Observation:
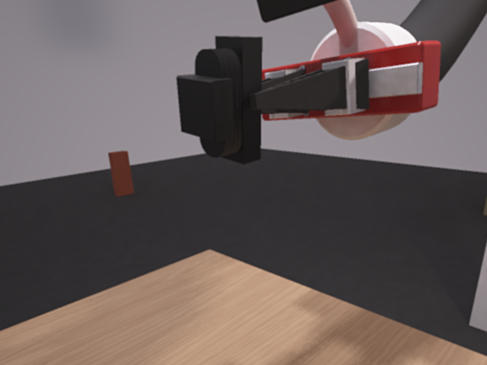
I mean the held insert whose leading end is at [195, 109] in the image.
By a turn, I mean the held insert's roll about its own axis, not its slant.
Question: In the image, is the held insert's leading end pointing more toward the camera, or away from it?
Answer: toward
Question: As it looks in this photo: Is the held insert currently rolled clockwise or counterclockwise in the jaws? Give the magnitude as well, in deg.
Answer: 11 degrees clockwise
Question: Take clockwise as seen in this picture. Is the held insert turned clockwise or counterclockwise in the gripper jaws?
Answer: clockwise
